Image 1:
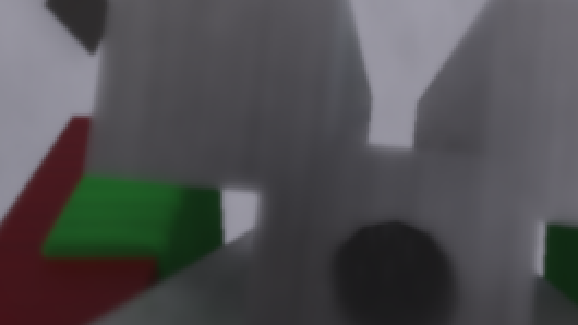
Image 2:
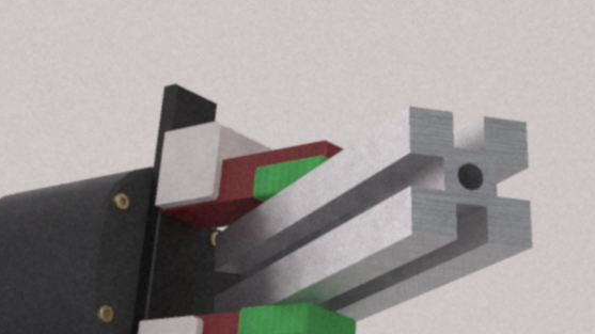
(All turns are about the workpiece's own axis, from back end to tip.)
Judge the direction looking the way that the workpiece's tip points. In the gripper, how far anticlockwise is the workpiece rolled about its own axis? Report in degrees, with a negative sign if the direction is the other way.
-6

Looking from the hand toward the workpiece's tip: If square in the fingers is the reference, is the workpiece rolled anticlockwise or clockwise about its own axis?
Clockwise

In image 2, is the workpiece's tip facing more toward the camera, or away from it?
Toward
